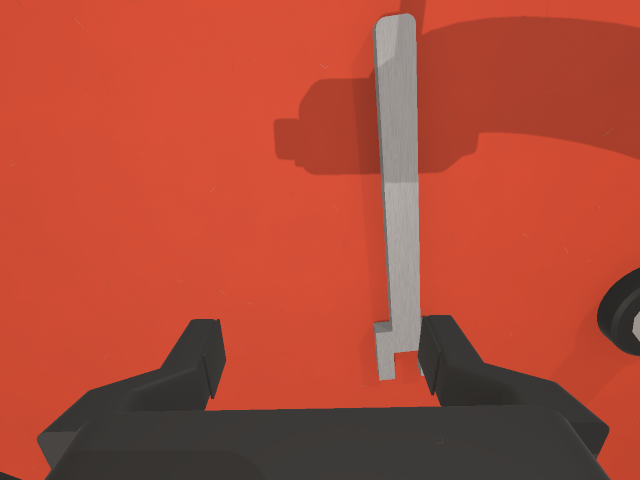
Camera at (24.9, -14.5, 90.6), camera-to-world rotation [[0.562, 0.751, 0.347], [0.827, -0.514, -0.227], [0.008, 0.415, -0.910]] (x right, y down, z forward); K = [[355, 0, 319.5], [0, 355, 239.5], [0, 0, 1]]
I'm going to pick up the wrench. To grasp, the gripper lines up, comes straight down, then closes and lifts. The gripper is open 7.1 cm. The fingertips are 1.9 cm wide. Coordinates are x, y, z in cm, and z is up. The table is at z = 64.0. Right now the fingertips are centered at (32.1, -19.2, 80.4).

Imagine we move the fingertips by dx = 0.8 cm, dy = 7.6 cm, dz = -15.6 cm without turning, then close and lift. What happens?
It swings in the fingers, since they grip too far from its center of mass.

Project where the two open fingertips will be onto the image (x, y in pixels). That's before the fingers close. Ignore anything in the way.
(362, 154) and (461, 152)
